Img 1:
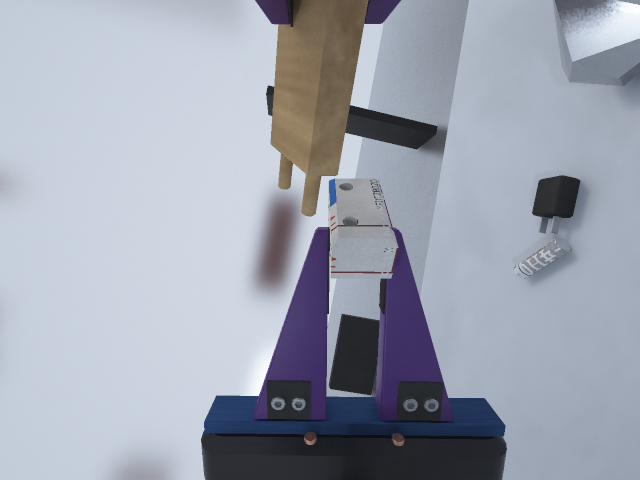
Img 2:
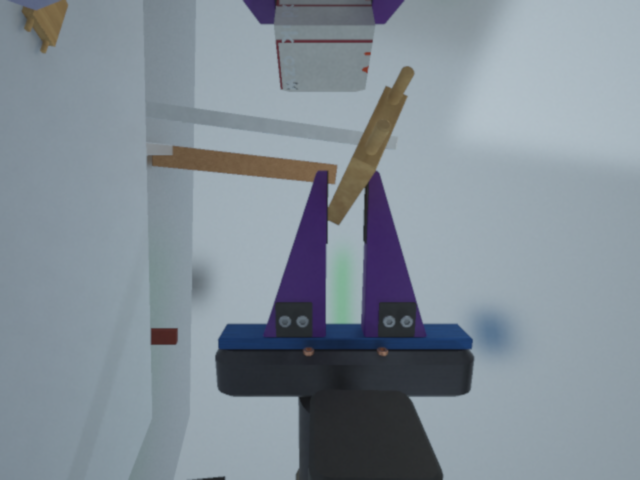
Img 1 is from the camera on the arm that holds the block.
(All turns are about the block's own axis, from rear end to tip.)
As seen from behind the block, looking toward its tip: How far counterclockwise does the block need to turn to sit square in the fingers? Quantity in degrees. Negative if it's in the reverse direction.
-24.2
